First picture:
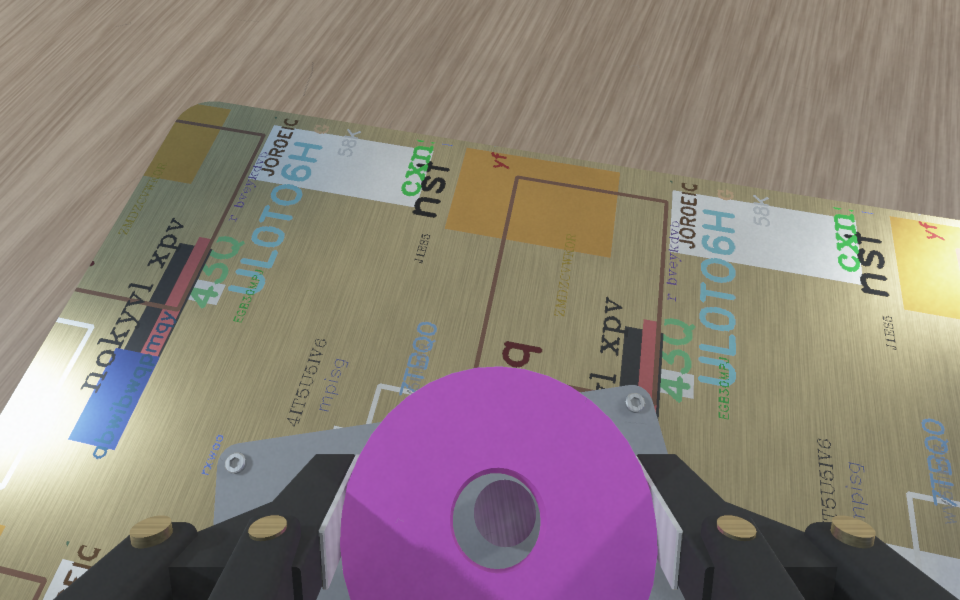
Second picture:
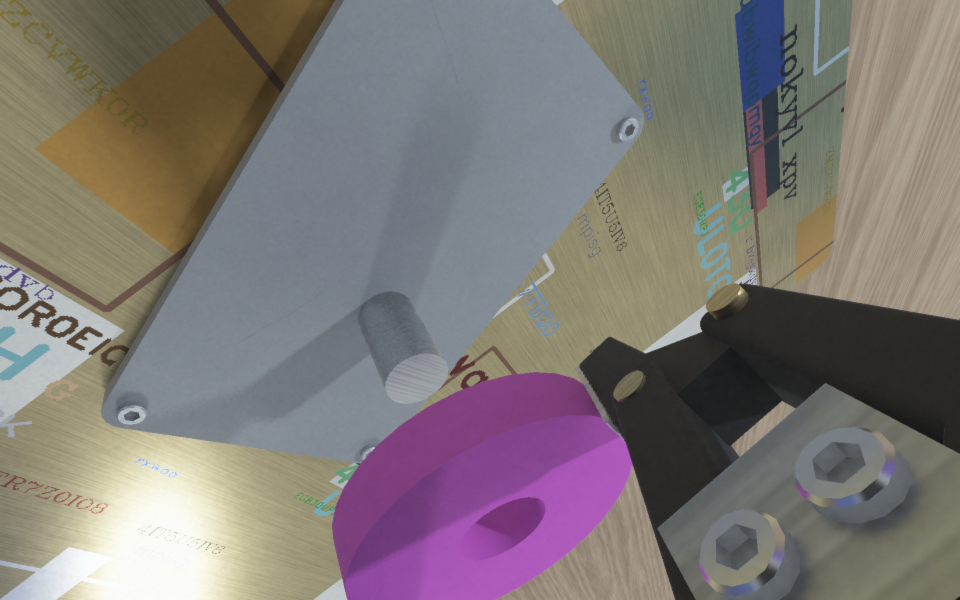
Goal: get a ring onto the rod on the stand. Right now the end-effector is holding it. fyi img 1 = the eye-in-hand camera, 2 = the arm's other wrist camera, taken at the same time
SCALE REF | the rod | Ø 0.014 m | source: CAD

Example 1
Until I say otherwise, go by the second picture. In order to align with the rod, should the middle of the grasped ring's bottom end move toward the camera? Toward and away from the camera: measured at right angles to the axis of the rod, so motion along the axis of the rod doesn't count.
No
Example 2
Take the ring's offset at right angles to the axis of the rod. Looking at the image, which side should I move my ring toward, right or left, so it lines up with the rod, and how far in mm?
Left, 2 mm
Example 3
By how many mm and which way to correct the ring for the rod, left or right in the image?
2 mm left
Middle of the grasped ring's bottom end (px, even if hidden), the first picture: (496, 519)
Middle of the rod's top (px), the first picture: (504, 512)
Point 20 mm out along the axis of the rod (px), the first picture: (509, 509)
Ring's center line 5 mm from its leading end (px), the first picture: (497, 518)
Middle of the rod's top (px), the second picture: (417, 379)
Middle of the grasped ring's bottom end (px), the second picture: (479, 481)
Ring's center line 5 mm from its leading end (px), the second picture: (492, 507)
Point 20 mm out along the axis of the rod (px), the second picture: (453, 451)
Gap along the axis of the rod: 30 mm
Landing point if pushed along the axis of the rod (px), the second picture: (420, 367)
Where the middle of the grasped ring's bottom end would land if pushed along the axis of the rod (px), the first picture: (492, 521)
